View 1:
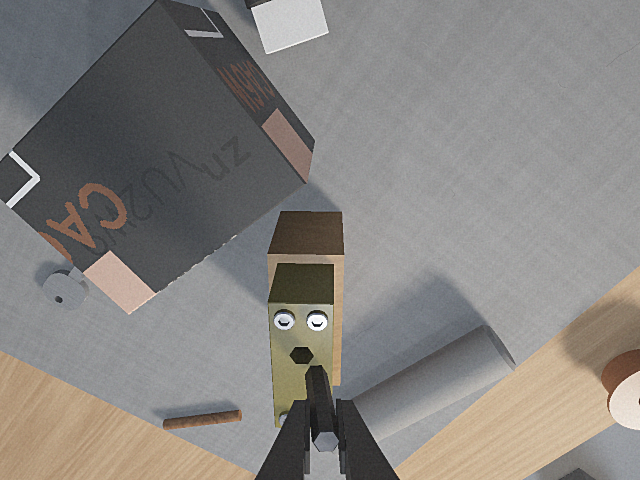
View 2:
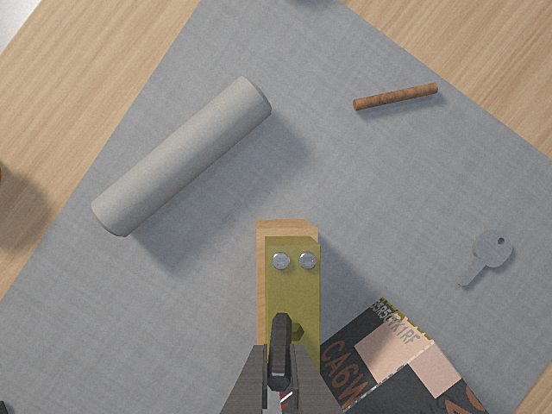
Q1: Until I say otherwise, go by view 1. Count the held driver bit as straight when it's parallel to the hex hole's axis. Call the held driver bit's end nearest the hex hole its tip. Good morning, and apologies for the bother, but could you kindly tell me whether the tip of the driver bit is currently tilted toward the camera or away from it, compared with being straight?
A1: Away
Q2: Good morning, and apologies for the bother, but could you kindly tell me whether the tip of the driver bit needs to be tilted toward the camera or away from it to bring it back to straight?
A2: Toward
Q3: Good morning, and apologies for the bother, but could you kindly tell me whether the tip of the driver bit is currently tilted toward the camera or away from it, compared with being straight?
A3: Away
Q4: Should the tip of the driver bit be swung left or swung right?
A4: It should be swung right.
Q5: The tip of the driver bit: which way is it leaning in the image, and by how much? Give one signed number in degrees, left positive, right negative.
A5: 6°
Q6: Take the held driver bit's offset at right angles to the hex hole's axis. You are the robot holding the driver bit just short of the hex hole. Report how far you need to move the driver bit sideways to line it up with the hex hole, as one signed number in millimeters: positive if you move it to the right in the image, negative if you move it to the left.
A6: -5.0 mm
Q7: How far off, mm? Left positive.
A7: -5.0 mm
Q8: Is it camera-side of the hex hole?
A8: No.
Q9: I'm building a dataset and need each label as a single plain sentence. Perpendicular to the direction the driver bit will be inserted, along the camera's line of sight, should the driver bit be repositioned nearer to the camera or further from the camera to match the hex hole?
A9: It should be repositioned nearer to the camera.
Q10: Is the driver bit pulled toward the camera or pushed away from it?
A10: pushed
